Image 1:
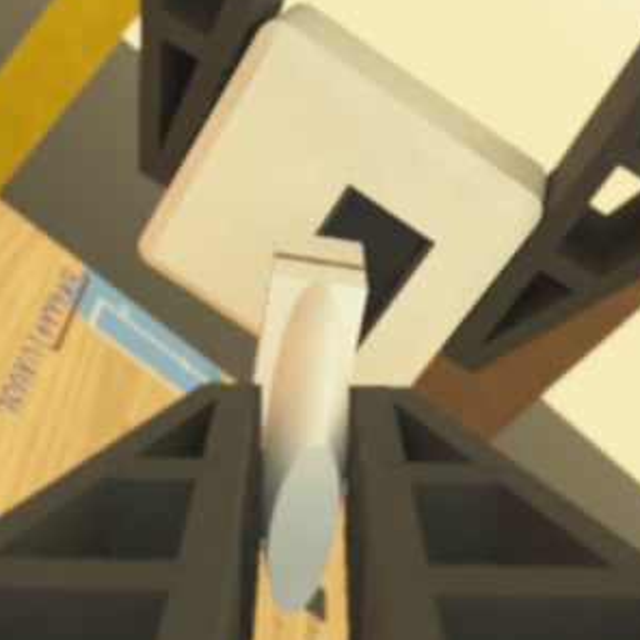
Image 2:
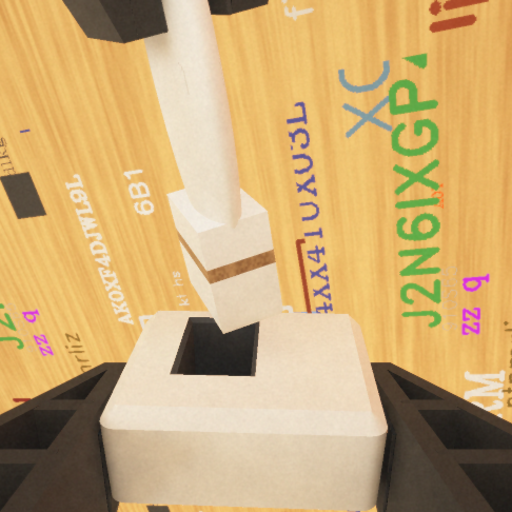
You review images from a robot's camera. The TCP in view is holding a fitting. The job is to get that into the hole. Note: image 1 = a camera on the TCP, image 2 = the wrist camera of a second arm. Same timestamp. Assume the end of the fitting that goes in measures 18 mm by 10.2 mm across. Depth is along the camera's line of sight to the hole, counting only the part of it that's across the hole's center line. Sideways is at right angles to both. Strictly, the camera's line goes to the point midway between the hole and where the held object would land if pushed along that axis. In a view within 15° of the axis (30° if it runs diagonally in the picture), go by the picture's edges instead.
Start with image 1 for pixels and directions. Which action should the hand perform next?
Swing the fitting's back end 10 deg left and 8 deg to the far side, pivoting on its tip. Twist it 22 deg clockwise, as seen from its back end. Shift the fitting 2.8 mm right and 2.7 mm to the near side. Then push it straight in.

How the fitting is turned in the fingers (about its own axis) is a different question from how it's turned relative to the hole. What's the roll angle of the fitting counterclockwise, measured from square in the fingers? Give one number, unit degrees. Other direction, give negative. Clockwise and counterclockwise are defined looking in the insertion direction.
-8
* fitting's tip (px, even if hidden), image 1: (307, 304)
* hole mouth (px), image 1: (347, 277)
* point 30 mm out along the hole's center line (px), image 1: (293, 381)
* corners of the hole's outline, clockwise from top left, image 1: (350, 191), (428, 244), (345, 357), (271, 308)
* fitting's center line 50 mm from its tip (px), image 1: (303, 515)
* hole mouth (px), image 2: (218, 343)
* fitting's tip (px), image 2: (234, 299)
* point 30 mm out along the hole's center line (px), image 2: (212, 155)
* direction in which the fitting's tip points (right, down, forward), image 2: [0.17, 0.77, 0.61]
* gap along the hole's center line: 6.8 mm
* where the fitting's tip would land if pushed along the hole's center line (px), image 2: (235, 336)
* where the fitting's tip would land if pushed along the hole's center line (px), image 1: (318, 283)

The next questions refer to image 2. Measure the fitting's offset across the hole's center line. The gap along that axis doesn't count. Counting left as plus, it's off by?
-2.8 mm

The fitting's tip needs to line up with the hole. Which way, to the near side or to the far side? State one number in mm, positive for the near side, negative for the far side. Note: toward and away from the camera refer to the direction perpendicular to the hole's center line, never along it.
+2.7

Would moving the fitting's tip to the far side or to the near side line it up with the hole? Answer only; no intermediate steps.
near side
